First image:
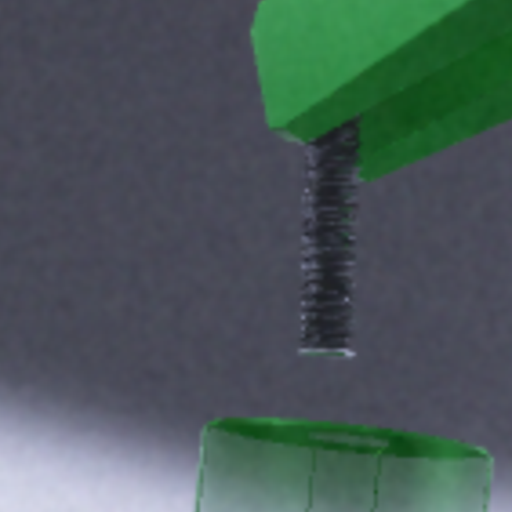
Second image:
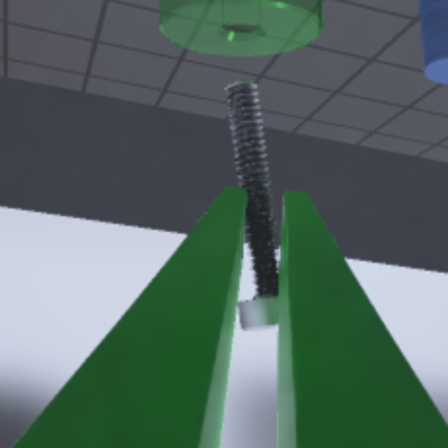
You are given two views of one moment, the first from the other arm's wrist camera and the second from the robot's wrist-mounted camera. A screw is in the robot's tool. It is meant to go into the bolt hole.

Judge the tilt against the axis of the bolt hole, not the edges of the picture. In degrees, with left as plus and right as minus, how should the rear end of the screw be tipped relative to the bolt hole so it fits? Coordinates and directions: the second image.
+8°
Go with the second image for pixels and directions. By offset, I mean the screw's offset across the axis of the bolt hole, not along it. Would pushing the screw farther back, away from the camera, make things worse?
Yes
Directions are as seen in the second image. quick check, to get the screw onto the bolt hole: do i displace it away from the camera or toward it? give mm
toward the camera, 2.8 mm
